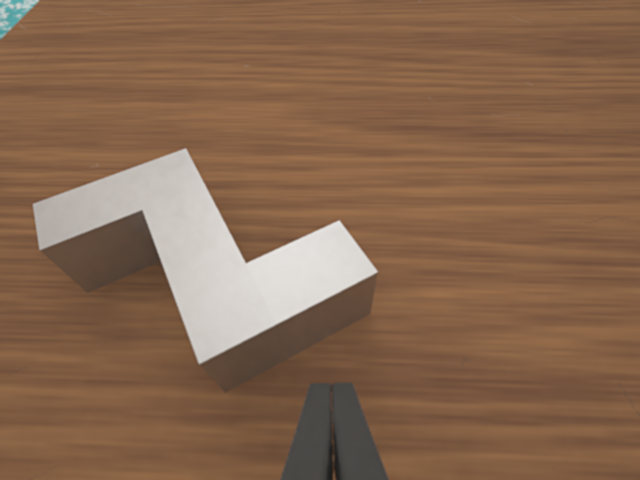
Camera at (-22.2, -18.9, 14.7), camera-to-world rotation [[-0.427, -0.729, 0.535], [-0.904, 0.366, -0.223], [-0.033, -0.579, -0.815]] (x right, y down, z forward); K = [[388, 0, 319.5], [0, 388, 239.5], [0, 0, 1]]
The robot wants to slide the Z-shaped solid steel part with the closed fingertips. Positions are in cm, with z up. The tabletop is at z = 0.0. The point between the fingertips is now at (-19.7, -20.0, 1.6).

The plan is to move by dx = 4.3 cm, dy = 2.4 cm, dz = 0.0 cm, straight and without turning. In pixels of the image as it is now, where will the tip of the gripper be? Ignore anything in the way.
(220, 327)

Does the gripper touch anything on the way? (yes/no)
yes
